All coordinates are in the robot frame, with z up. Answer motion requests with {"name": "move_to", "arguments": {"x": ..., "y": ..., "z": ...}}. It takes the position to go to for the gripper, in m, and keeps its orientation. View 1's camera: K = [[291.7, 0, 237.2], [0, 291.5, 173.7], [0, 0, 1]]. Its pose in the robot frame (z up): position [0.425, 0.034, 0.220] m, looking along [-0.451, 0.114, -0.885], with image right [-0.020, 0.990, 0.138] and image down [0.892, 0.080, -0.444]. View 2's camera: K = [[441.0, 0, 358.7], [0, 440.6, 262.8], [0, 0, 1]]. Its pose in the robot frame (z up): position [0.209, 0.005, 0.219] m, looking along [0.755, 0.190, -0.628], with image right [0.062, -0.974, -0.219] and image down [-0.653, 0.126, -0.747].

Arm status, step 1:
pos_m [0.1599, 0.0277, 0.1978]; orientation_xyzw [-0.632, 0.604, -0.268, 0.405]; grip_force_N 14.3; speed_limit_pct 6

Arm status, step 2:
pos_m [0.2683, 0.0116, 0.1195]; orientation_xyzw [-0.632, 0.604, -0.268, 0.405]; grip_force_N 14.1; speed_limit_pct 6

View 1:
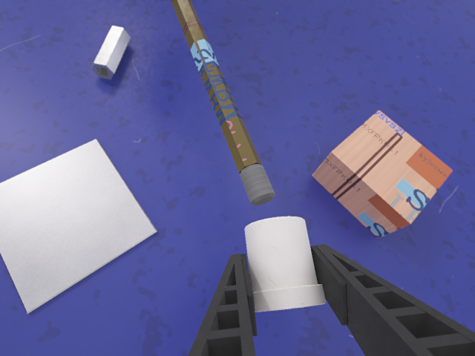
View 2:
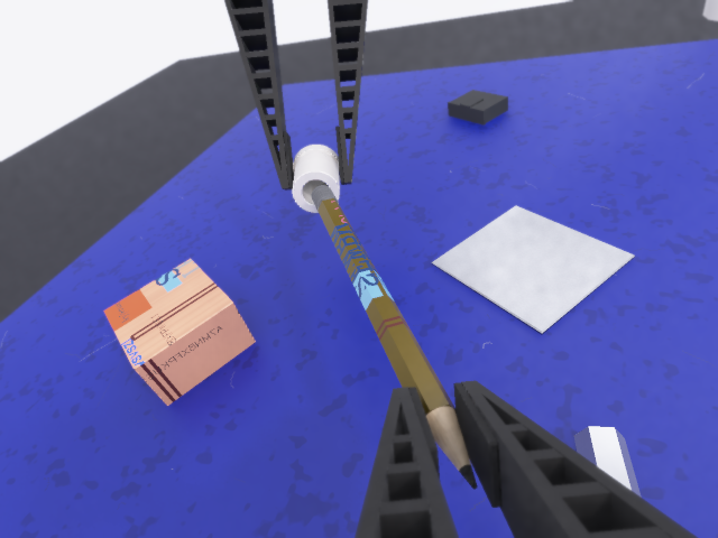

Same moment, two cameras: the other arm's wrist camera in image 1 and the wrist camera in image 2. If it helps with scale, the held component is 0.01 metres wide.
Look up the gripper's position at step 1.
[0.1599, 0.0277, 0.1978]
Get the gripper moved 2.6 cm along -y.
{"name": "move_to", "arguments": {"x": 0.2683, "y": -0.0144, "z": 0.1195}}
